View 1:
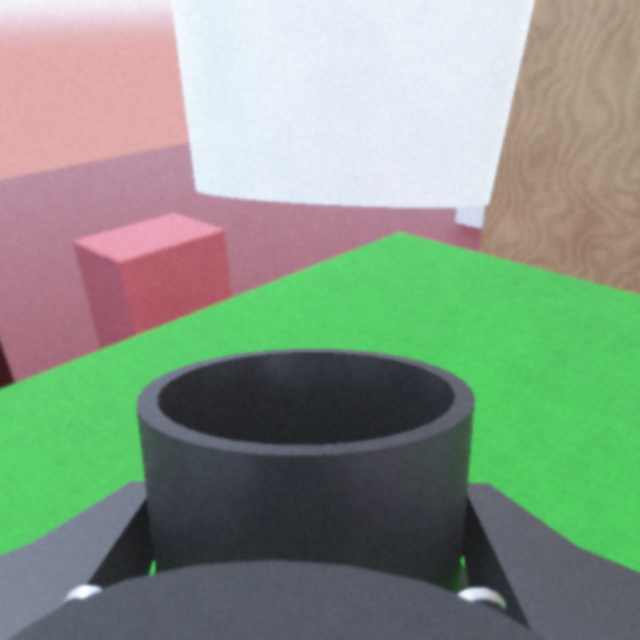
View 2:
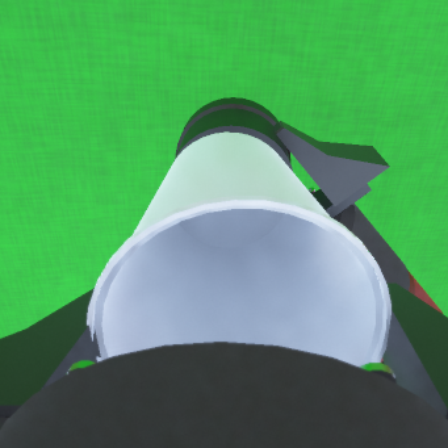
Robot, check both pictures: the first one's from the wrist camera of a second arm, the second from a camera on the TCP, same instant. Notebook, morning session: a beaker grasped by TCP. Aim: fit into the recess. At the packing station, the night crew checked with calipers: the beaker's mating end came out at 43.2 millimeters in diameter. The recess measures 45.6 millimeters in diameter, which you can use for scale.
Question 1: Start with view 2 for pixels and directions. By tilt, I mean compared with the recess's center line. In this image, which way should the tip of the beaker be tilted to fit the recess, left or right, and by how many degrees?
Right, 3 degrees

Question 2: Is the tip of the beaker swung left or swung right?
It's swung left.

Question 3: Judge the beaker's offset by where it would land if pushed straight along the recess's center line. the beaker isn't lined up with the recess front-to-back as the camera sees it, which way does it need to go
back, away from the camera

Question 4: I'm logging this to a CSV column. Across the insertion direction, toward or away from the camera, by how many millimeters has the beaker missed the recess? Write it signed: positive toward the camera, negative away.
9.1

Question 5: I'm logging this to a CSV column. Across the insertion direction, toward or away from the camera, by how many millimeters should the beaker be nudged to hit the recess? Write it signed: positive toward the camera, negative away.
-9.1

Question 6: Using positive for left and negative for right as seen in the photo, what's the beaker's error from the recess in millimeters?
+1.1 mm

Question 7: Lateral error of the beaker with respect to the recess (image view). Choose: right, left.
Left
